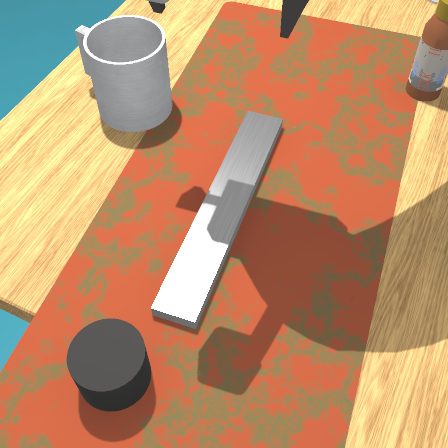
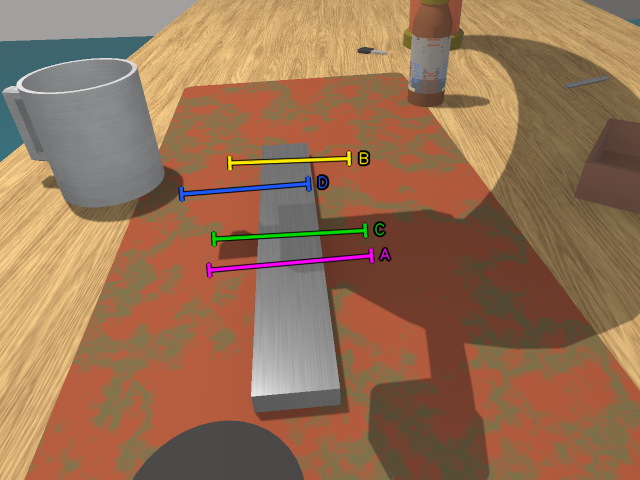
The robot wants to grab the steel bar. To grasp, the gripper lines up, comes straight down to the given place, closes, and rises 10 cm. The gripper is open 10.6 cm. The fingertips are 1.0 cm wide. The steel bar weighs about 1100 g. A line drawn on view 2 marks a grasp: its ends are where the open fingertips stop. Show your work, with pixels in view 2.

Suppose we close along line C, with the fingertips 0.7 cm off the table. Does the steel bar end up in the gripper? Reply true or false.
Open fingertips: [213, 239] and [365, 230]
Way in: clear.
The fingers overlap it by 0.5 cm from their tips.
Width at the pads: 4.1 cm
Once gripped, the pads press on it head-on.
Weight: about 1100 g
Center of mass: [289, 235], 0.2 cm horizontally from the middle of where it's gripped
The pads can hold that.
Answer: true
